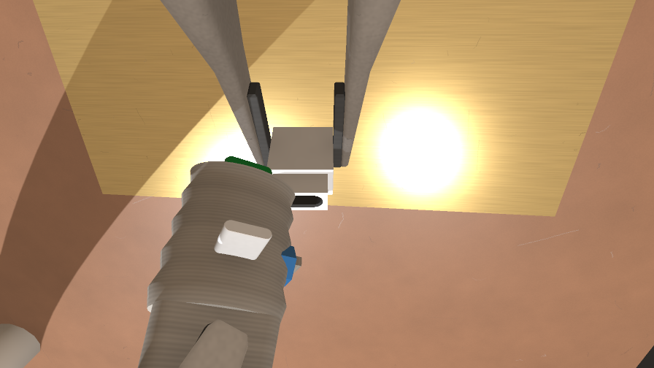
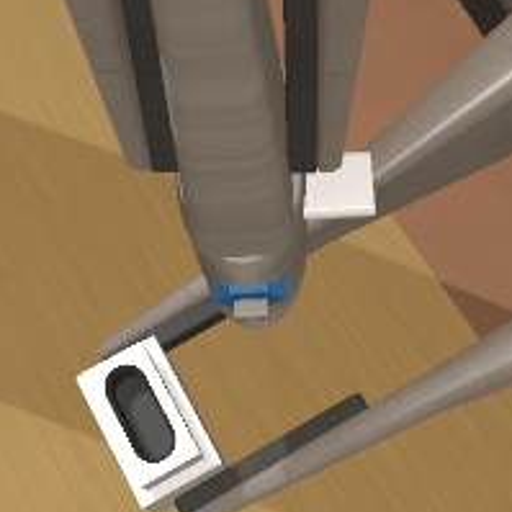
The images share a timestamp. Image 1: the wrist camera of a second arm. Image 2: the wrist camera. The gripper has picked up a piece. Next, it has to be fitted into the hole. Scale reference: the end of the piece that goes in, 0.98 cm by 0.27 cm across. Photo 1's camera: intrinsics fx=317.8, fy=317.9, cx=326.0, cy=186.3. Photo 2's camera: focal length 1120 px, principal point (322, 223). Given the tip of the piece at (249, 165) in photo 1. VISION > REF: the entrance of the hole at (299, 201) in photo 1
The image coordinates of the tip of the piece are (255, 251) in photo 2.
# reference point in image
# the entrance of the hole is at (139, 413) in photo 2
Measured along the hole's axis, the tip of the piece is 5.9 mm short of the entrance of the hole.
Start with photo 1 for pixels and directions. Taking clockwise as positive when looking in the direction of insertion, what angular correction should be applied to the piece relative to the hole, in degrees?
-26°
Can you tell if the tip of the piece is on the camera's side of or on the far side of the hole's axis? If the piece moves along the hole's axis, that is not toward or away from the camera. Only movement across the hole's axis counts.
Camera's side
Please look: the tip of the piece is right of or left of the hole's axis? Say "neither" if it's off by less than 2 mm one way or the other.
Left
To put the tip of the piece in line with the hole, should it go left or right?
Right
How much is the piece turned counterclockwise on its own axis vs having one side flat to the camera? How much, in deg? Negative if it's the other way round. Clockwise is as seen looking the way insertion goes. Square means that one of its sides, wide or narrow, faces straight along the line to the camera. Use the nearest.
-8
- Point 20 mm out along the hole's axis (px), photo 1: (295, 272)
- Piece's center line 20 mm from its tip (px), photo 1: (230, 254)
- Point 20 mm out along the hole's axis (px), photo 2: (109, 386)
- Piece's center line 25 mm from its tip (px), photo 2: (242, 180)
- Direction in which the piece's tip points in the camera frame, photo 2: [-0.01, 0.29, 0.96]
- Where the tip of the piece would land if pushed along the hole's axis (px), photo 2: (258, 264)
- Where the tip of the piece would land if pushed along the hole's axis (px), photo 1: (253, 145)
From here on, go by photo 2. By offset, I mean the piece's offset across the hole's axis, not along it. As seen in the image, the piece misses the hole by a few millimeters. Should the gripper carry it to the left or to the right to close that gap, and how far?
To the left, 13.4 mm
